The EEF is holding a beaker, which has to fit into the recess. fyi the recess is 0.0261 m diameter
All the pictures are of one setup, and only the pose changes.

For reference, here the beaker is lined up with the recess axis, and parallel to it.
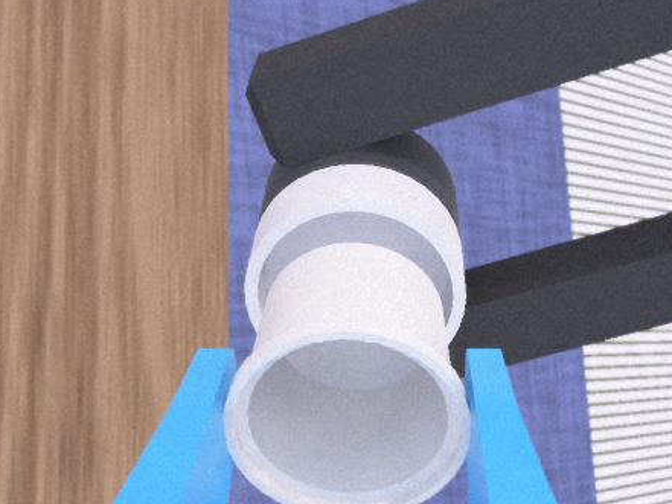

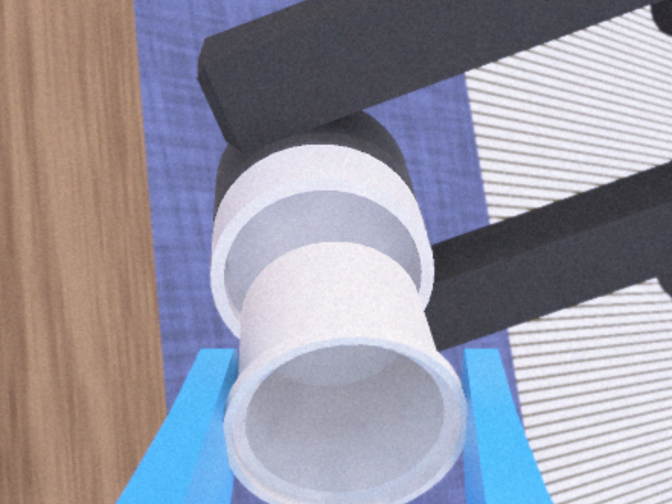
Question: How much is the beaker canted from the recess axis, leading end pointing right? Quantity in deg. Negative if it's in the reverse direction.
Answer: 0
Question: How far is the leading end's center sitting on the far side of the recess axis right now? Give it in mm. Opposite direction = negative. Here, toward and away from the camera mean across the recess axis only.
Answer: 2
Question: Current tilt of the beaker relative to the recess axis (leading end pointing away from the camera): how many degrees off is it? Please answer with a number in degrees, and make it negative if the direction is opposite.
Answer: -2
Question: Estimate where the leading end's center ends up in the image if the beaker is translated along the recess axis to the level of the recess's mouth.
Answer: [328, 293]
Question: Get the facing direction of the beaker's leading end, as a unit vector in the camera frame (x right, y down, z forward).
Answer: [-0.13, -0.65, 0.75]
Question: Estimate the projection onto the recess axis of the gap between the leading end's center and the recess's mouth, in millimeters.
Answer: 6

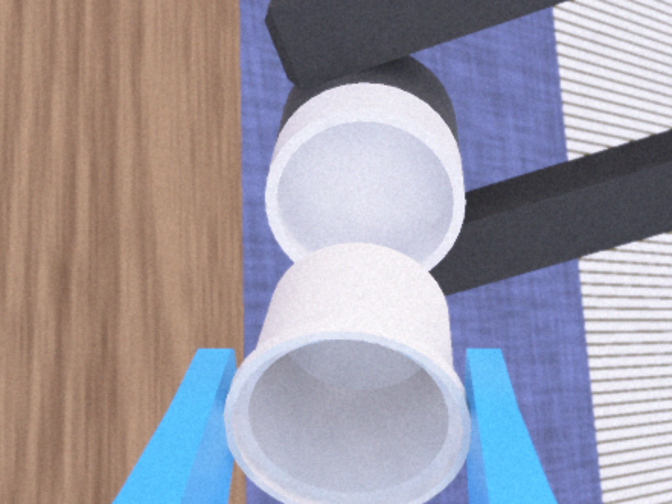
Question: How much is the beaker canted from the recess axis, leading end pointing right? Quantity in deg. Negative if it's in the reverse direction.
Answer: 2
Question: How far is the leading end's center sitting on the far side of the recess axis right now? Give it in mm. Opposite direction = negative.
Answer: 3
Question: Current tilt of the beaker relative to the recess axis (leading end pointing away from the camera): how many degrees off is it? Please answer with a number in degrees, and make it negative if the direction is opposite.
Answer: 0
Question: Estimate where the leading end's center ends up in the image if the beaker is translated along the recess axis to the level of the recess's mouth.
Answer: [364, 225]
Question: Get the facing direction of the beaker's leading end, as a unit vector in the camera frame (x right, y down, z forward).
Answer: [0.03, -0.62, 0.78]
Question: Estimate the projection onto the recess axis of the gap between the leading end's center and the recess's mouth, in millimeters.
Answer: 25

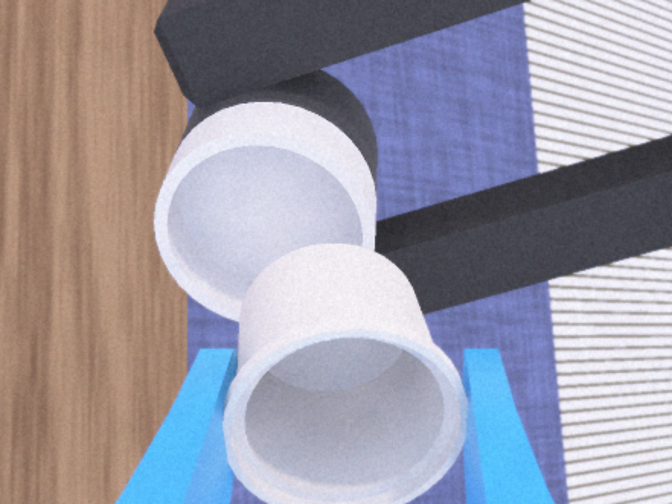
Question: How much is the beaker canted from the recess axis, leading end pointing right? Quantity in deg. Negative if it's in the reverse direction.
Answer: -8
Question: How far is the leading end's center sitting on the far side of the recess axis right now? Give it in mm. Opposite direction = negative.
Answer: 4
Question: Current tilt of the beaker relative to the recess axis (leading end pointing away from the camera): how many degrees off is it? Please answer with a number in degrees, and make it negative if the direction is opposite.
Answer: 2
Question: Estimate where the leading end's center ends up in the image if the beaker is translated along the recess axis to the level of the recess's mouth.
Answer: [334, 276]
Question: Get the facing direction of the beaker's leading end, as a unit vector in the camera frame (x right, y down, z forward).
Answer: [-0.14, -0.61, 0.78]
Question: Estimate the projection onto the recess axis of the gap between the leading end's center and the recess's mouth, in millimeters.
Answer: 11

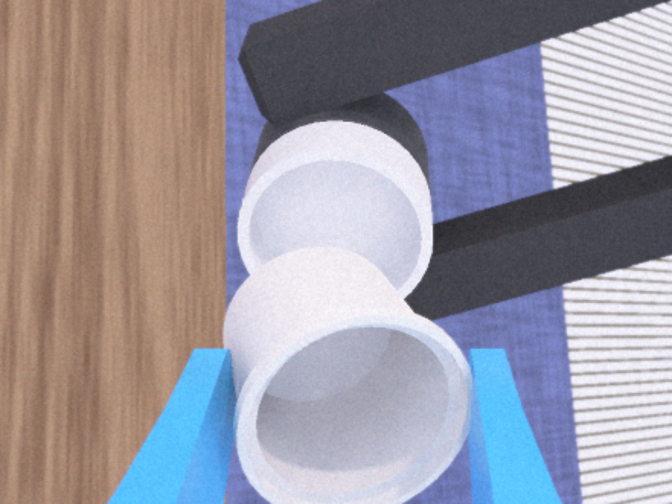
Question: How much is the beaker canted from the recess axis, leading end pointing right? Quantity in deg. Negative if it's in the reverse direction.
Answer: -17
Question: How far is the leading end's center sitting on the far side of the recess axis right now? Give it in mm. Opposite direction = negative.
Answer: -1
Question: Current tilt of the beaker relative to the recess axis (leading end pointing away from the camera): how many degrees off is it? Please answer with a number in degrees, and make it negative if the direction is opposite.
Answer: 7
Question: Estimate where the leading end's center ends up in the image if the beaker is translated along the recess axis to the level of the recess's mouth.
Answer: [323, 230]
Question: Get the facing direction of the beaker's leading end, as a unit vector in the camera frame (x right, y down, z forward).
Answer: [-0.31, -0.54, 0.78]
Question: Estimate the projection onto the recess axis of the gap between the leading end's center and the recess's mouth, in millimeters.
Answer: 26

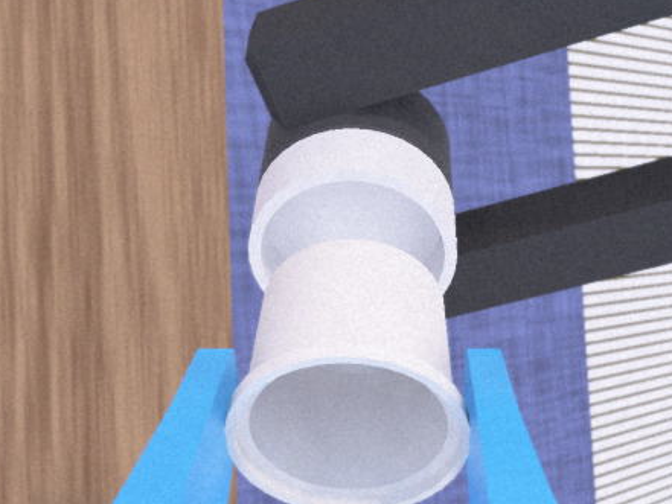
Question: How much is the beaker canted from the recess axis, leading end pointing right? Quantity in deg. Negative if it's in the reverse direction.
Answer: 0
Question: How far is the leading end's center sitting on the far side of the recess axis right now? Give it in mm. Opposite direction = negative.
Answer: -4
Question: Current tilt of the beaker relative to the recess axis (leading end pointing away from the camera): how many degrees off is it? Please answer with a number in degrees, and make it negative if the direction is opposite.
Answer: 0
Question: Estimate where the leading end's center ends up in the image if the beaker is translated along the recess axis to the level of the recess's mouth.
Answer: [357, 236]
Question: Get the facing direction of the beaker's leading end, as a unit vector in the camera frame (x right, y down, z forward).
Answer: [0.00, -0.74, 0.68]
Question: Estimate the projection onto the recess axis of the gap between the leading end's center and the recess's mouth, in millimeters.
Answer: 15

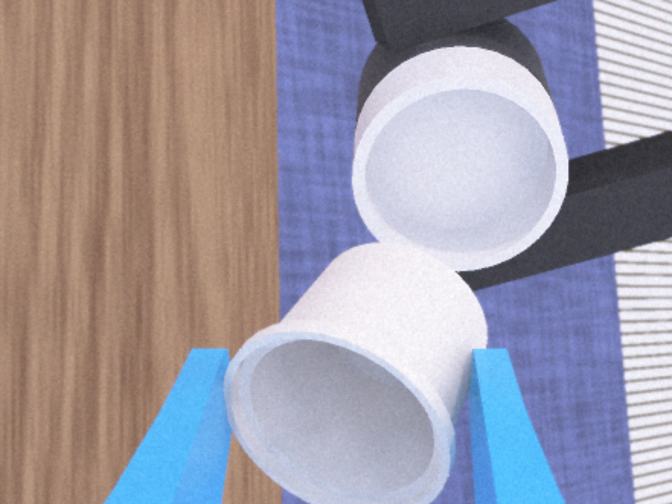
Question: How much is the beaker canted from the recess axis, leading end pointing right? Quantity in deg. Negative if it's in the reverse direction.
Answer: 20
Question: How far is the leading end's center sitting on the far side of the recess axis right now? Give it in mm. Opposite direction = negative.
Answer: 9
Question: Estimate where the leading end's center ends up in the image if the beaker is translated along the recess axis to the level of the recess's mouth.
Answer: [400, 242]
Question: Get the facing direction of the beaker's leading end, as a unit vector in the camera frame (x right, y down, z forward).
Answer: [0.35, -0.62, 0.70]
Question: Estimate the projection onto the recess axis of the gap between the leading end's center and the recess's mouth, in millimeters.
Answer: 19

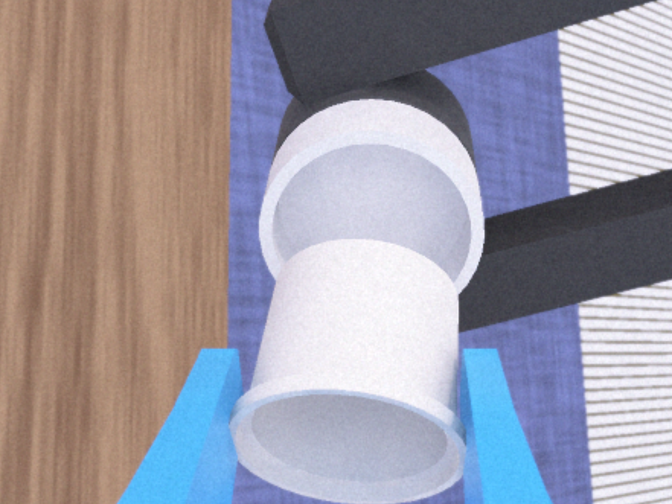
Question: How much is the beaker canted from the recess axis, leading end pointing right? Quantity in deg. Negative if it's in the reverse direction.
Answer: 4
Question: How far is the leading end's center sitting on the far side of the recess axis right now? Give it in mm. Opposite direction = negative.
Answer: 4
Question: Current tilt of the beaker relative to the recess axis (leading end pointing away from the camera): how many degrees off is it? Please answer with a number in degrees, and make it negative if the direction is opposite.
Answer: -20
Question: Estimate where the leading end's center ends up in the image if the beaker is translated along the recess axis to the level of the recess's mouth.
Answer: [368, 261]
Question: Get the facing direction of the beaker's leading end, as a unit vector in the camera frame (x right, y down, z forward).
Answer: [0.09, -0.85, 0.52]
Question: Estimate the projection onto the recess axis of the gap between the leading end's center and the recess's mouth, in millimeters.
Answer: 9
